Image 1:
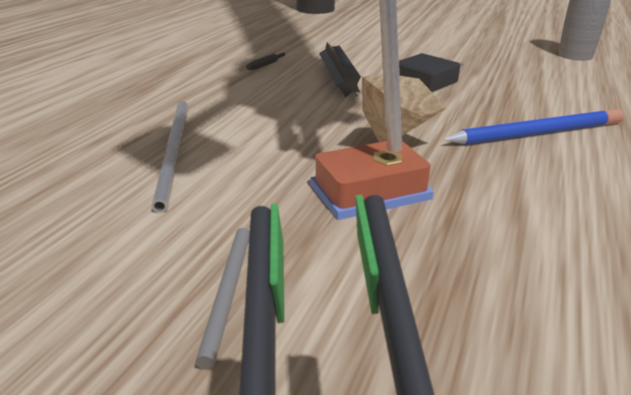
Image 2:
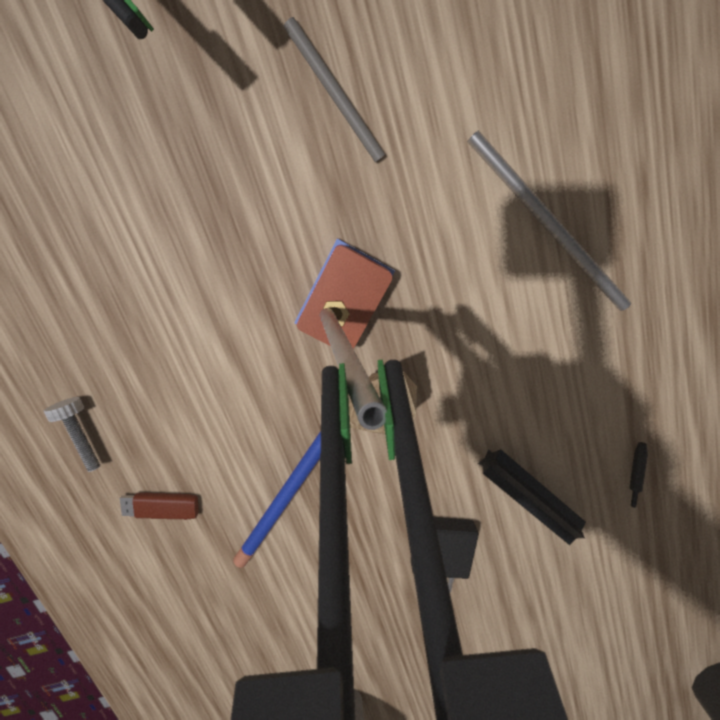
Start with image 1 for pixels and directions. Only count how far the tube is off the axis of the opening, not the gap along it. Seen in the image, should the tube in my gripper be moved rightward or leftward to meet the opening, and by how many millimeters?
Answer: Leftward, 3.0 mm

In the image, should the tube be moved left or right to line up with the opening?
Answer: Left

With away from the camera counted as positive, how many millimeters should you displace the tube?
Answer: 2.7 mm

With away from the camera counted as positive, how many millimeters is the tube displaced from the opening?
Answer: -2.7 mm

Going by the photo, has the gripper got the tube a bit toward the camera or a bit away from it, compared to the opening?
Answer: A bit toward the camera, 2.7 mm.

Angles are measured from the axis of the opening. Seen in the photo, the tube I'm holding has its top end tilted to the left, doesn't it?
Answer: Yes

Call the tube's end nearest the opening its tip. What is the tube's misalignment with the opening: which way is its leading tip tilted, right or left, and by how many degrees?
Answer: Right, 7 degrees

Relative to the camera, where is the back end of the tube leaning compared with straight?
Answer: Away from the camera

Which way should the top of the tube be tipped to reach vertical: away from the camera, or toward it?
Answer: toward
